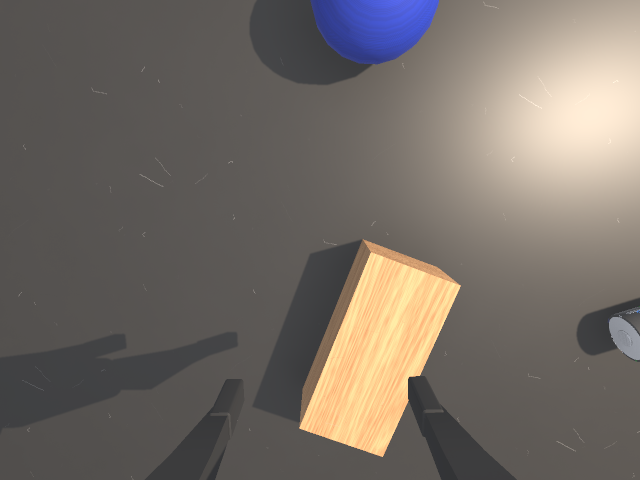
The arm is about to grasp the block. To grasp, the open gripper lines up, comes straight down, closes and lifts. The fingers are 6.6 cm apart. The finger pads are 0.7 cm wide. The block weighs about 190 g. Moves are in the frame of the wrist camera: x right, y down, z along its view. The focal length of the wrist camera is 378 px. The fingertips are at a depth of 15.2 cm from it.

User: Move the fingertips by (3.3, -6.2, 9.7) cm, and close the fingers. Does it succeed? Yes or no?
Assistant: No

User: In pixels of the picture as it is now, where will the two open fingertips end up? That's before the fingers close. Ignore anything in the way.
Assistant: (324, 238) and (424, 236)
